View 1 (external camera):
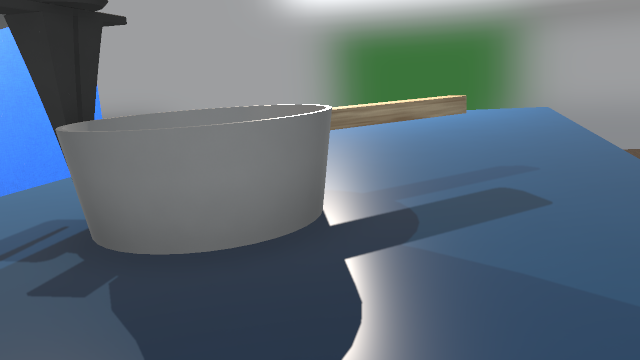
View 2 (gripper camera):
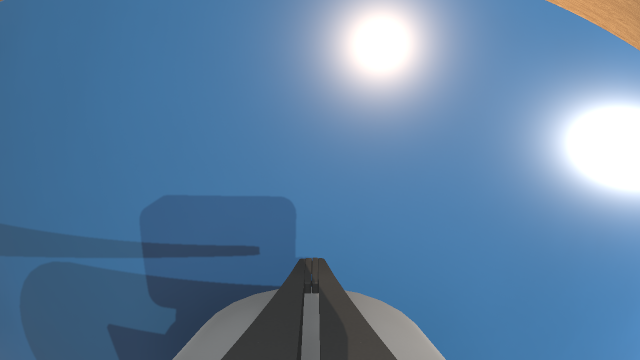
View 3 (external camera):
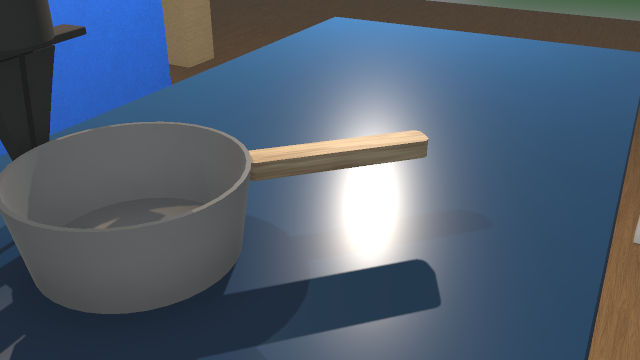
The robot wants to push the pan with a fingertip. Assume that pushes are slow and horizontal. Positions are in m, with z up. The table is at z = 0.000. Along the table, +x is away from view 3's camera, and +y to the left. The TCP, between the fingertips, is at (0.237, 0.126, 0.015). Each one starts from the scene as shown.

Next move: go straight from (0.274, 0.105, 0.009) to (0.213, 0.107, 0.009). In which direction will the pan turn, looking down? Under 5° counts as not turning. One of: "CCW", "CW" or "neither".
CCW

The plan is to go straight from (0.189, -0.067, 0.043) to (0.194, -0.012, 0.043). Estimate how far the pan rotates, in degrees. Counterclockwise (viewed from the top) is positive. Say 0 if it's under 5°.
0

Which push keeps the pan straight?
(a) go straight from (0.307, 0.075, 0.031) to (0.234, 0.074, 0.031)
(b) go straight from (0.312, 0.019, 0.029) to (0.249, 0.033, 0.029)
(b)

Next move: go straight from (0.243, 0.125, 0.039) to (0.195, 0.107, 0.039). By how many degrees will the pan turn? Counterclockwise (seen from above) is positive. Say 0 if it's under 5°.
18

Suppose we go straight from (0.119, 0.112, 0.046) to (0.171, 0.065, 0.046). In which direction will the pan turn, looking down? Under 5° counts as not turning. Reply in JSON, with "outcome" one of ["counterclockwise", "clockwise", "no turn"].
{"outcome": "no turn"}

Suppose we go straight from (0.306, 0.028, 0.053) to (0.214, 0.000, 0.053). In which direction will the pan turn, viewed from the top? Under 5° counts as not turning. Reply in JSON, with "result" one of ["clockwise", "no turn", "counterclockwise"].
{"result": "clockwise"}

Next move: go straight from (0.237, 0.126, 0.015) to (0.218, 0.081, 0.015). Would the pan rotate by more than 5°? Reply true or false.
false
